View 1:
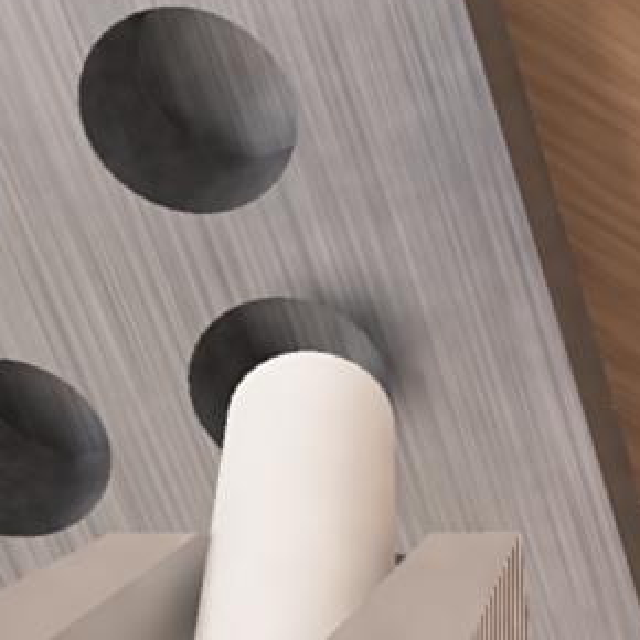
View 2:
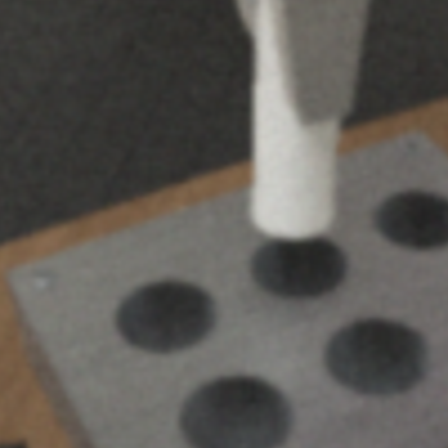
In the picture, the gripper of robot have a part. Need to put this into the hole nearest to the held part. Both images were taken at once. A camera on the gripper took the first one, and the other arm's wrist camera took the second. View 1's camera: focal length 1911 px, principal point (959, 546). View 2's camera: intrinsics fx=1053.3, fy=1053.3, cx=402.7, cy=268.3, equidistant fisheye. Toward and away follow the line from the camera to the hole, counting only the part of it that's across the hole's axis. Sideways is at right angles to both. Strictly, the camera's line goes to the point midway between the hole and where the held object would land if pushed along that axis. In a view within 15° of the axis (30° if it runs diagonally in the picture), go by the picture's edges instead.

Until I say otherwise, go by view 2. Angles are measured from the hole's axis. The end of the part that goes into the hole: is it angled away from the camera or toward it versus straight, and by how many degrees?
Toward the camera, 8°

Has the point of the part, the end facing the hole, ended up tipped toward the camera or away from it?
Toward the camera

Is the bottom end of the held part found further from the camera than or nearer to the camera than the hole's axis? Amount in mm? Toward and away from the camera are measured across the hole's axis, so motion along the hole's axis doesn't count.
Further, 3 mm

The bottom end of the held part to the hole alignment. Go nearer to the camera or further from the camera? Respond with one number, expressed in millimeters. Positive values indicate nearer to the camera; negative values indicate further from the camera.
+3

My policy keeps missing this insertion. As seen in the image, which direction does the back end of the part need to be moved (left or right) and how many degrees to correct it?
Left, 2 degrees

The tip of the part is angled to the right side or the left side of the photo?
It is angled to the left side.

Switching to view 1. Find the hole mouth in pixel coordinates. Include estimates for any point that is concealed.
(290, 389)

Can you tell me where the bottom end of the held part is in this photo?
(312, 423)

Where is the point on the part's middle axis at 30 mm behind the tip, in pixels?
(299, 615)

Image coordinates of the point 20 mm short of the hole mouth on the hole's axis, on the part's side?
(242, 483)

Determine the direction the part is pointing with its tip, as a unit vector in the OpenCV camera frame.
[-0.25, -0.50, 0.83]

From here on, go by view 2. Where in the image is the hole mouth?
(299, 265)

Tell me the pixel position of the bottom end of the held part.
(293, 216)

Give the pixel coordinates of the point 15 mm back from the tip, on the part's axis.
(296, 134)

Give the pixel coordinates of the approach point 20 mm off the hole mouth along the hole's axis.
(298, 168)

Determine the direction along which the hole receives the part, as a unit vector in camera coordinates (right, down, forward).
[-0.06, 0.75, 0.66]

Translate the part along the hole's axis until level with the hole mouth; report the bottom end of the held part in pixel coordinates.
(293, 253)

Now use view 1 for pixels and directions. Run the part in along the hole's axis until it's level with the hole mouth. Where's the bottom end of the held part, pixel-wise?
(328, 389)

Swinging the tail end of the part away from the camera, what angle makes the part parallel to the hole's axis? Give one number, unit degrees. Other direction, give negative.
-1

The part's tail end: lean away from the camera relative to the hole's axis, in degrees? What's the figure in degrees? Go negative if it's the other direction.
+1
